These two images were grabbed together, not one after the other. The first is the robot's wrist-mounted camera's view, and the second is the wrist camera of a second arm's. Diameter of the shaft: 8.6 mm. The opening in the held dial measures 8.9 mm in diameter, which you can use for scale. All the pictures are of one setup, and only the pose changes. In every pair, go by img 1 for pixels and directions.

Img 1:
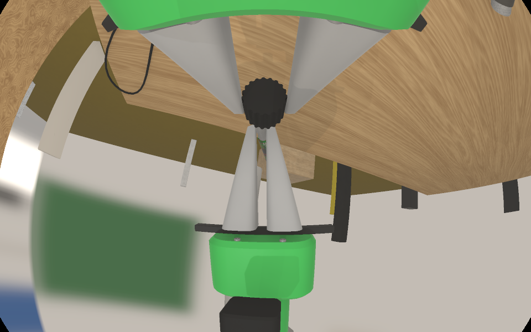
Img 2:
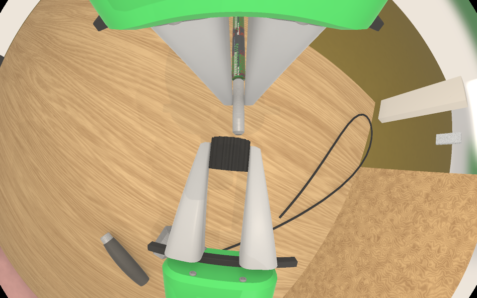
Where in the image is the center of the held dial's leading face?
(264, 111)
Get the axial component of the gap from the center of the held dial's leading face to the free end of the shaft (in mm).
3

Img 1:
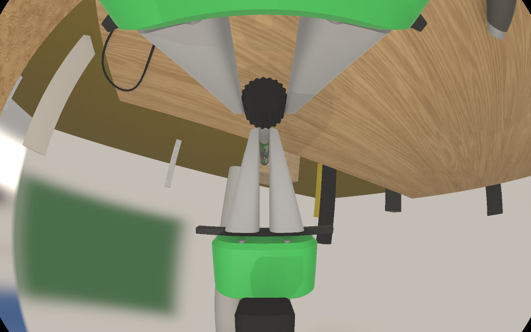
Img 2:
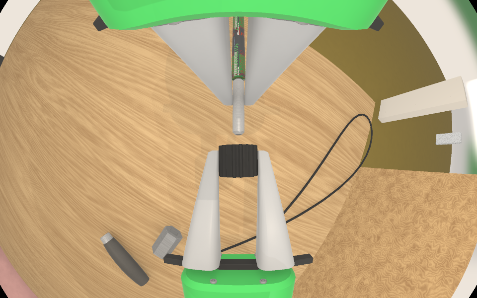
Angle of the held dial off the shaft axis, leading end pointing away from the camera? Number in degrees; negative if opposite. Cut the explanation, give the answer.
-3
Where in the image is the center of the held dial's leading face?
(264, 111)
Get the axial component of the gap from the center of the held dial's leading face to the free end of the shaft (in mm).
8

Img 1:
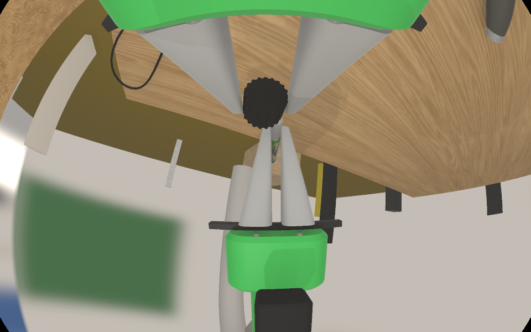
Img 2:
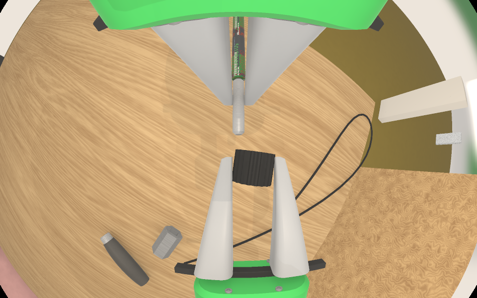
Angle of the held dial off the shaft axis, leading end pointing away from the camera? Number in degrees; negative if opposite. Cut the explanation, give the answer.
-5
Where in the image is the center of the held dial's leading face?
(262, 111)
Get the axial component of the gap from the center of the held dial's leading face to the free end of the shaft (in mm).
13
